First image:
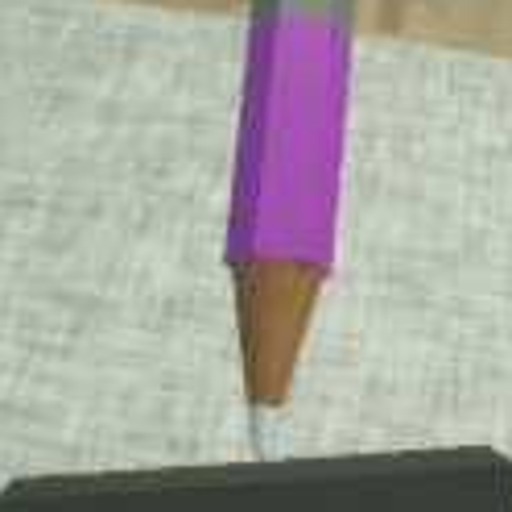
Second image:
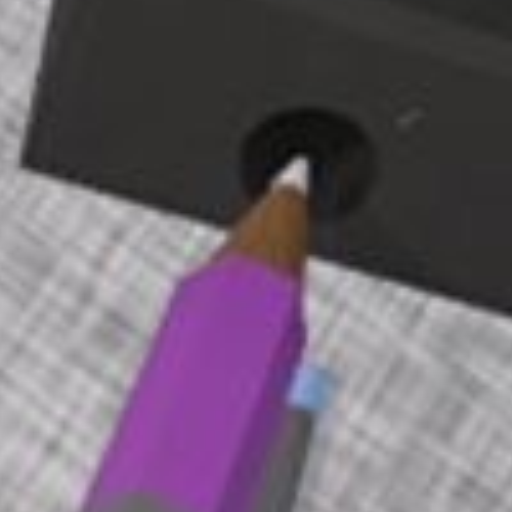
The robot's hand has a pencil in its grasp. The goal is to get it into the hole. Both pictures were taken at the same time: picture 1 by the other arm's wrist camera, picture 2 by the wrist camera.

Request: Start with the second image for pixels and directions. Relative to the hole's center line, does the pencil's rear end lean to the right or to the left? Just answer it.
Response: Left

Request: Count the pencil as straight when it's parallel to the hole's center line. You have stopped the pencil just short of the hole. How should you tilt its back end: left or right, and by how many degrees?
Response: Right, 11°

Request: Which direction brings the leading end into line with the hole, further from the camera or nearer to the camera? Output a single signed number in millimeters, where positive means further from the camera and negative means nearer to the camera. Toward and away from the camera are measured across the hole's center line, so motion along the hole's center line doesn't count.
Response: 1

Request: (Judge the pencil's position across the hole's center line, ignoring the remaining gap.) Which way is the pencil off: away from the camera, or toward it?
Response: toward
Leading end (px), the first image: (259, 456)
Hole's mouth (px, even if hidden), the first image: (250, 468)
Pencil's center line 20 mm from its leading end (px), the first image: (278, 256)
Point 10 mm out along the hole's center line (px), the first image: (243, 366)
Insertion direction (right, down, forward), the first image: [0.08, 0.99, -0.10]
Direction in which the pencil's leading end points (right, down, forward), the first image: [-0.10, 0.98, -0.18]
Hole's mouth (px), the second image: (307, 166)
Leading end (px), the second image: (301, 164)
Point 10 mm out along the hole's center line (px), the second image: (302, 244)
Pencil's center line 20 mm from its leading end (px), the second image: (238, 322)
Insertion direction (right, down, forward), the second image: [0.11, -0.76, 0.64]
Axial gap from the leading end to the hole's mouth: 1 mm
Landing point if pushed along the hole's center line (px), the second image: (301, 156)
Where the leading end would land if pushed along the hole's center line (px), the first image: (259, 467)

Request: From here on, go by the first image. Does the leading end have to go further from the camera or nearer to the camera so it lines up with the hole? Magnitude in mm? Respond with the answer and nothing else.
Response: 1 mm further

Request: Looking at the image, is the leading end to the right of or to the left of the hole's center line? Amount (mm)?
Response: 1 mm right

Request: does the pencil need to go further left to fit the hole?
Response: yes
